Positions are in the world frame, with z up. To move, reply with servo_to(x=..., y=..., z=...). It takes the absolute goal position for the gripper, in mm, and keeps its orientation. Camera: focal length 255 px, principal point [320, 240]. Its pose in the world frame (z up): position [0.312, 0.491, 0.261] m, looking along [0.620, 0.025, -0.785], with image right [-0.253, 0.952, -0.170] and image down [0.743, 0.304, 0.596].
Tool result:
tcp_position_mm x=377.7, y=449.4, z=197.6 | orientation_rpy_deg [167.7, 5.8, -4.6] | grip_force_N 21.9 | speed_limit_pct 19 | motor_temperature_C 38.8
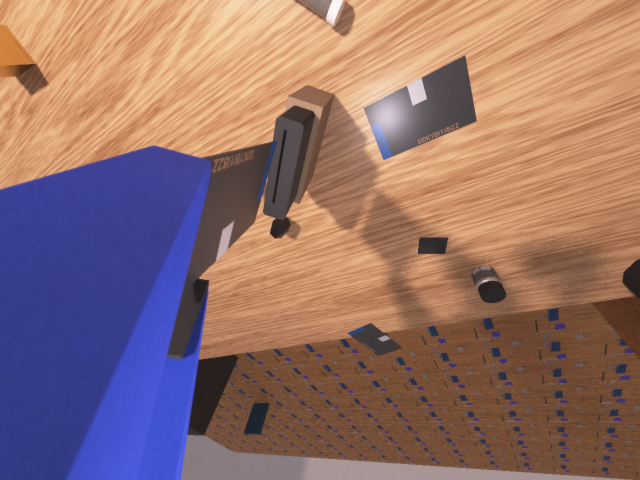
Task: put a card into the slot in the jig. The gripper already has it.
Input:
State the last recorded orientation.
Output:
[167.7, 5.8, -4.6]

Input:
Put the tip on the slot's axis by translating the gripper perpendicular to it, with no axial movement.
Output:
servo_to(x=377.6, y=451.0, z=197.6)
